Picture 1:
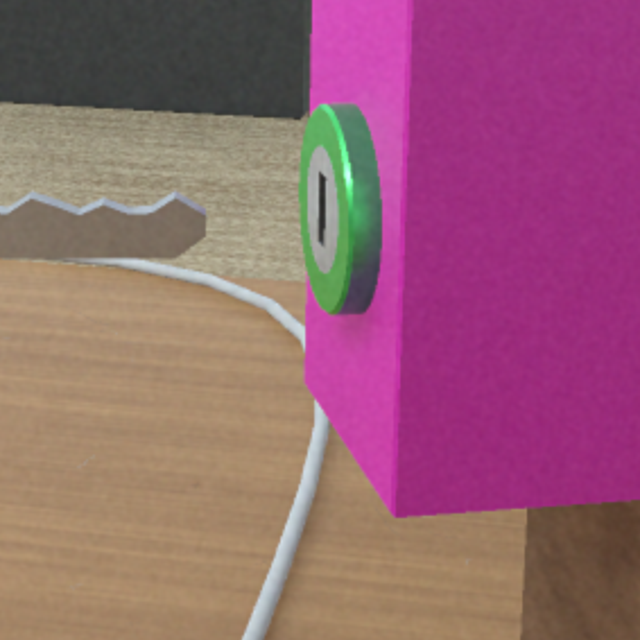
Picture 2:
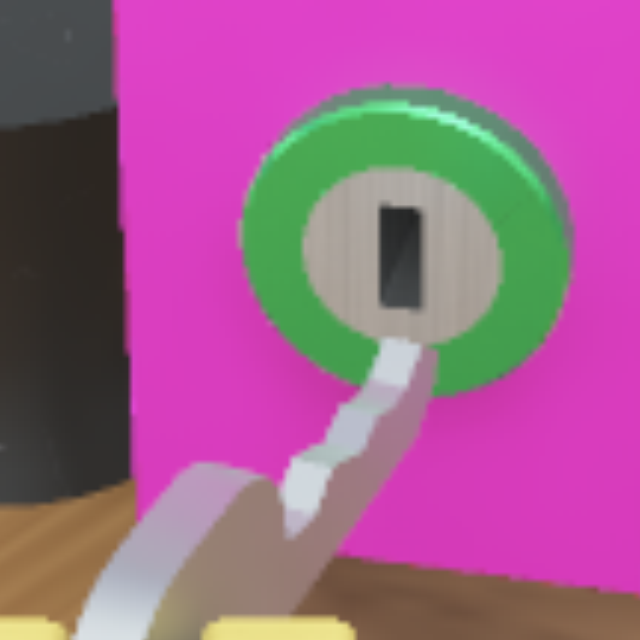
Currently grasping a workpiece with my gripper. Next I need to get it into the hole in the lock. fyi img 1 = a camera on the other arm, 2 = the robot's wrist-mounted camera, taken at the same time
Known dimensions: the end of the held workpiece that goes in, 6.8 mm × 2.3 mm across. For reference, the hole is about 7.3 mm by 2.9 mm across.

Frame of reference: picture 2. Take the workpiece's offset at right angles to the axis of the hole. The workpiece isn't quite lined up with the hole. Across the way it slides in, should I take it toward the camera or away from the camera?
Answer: away
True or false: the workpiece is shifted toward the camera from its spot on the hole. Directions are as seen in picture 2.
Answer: True
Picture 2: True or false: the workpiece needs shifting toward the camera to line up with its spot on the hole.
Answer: False
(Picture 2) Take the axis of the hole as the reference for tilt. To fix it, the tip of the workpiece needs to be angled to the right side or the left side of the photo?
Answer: It needs to be angled to the left side.
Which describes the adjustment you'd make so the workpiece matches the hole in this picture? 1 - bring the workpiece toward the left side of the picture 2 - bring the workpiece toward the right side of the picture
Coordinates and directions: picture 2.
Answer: 1
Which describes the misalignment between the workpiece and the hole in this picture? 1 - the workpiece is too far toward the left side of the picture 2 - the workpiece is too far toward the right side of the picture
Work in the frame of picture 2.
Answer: 2
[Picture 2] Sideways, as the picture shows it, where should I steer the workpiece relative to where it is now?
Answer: Further left
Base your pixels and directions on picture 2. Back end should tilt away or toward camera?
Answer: toward
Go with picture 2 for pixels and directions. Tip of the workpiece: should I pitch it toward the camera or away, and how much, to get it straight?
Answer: Away, 3°
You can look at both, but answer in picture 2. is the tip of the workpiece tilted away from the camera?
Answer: no
